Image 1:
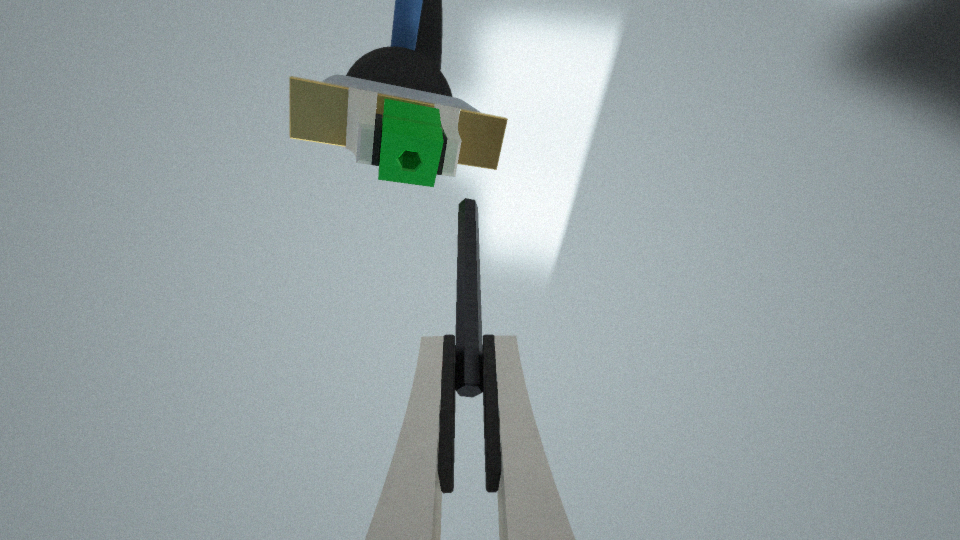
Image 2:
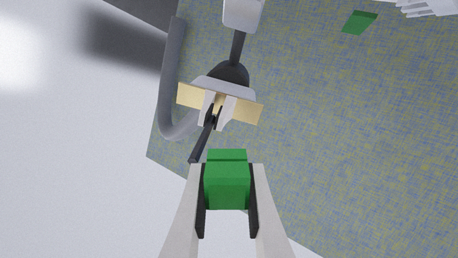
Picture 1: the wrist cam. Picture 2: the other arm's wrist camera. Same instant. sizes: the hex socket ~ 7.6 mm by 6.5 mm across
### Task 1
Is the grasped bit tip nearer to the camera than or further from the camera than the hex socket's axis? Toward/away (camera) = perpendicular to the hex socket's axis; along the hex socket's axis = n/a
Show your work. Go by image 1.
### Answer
Image 1: tip at (468, 205), hex socket at (409, 161)
Image 2: tip at (192, 162), hex socket at (227, 163)
Let g be the gap along the axis, d the offset away from image 1's camera, and s the offset to the right in image 1
s ≈ 17.4 mm
In image 1 it looks 13.8 mm out along the axis: 0.54 g + 0.84 d - 0.1 s = 13.8
In image 2 it looks 0.5 mm out along the axis: 0.58 g - 0.78 d + 0.22 s = 0.5
Solving: g = 10.3 mm, d = 11.9 mm
Answer: Further
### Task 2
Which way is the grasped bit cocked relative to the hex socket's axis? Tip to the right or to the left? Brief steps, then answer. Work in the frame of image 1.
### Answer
Tip at (468, 205)
50 mm back along its center line: (468, 328)
If it were straight, that would be at (490, 331)
The difference has a component of 21.3 px to the left
At about 4.03 px/mm, that's 21.3 / 4.03 = 5.3 mm
Its rear end leans asin(5.3 / 50) = 6° that way, so its tip points to the right
Answer: Right
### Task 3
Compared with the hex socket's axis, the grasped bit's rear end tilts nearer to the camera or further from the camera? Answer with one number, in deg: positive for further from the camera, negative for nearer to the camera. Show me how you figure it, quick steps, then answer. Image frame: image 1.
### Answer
If it were straight, the grasped bit would be seen about 39° from end-on
It's seen about 37° from end-on
Its rear end leans 39 - 37 = 2° nearer to the camera, so its tip points further from the camera
Answer: -2
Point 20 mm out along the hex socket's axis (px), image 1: (410, 199)
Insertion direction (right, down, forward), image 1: [-0.13, -0.74, 0.67]
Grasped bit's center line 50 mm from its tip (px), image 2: (209, 125)
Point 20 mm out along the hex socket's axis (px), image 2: (227, 143)
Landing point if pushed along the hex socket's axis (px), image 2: (189, 173)
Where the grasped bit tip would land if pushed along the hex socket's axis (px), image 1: (465, 186)
